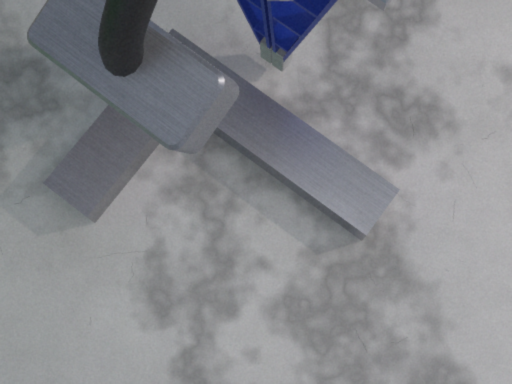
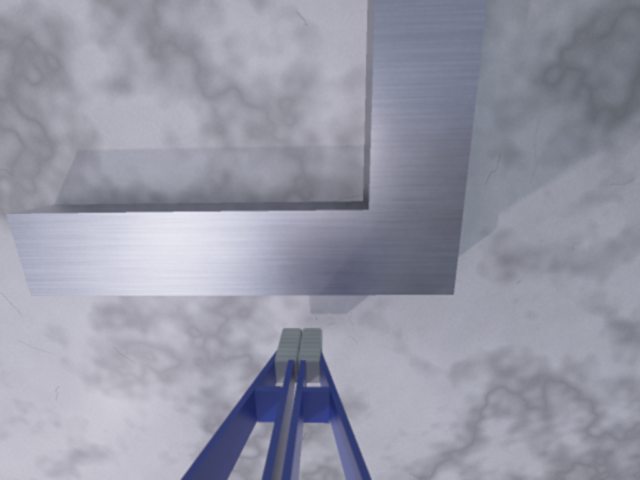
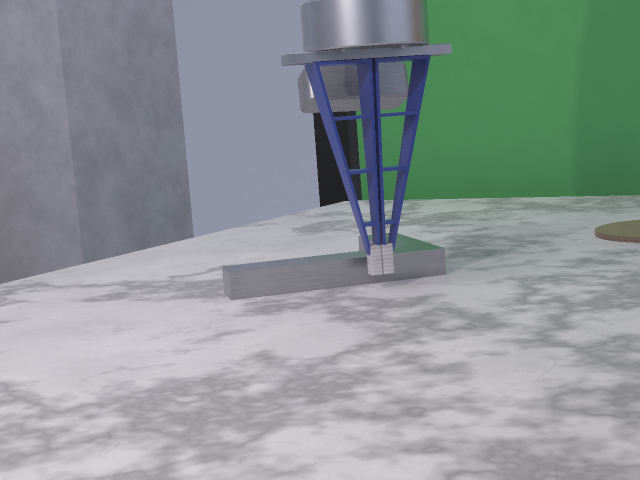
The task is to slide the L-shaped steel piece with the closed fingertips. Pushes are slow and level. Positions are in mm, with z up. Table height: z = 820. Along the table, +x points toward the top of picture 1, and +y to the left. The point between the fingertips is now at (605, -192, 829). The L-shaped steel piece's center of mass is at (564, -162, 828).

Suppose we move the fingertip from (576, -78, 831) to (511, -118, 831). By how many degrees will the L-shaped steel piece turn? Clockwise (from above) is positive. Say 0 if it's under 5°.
-32
